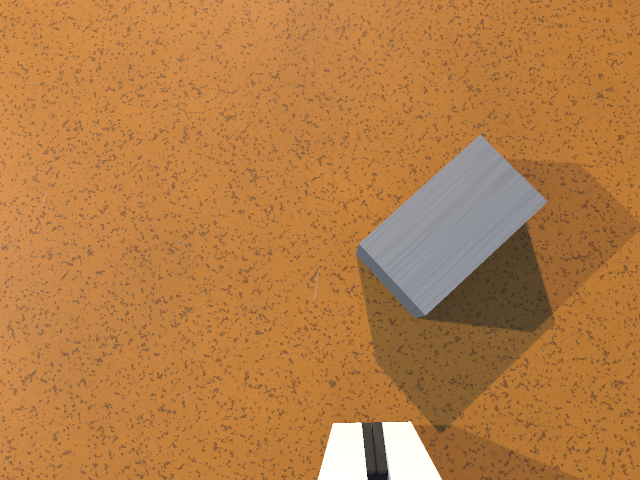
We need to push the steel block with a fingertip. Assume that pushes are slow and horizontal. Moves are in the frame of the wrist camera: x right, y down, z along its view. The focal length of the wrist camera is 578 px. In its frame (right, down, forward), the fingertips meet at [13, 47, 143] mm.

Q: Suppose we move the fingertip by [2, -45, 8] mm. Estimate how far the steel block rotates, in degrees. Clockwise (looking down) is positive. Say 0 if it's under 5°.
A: 18

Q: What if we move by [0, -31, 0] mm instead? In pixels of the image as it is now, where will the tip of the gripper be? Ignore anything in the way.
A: [372, 304]

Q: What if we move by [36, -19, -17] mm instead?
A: [545, 367]

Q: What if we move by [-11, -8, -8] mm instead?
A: [327, 406]

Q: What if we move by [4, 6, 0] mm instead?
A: [388, 452]
